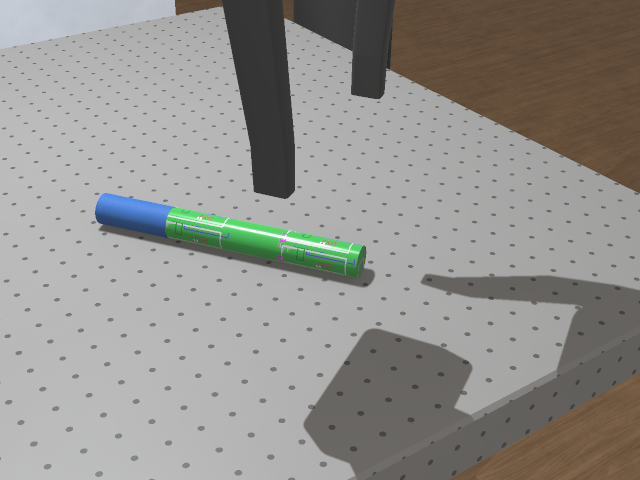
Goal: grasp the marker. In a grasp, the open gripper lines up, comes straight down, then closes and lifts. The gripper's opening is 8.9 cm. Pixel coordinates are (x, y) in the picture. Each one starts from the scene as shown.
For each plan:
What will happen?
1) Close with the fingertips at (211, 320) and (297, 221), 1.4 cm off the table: A finger catches its edge, and pushes it aside.
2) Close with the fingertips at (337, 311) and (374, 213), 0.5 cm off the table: It's held firmly, and lifts cleanly.
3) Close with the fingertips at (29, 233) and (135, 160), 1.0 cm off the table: The fingers miss it, and close on air.
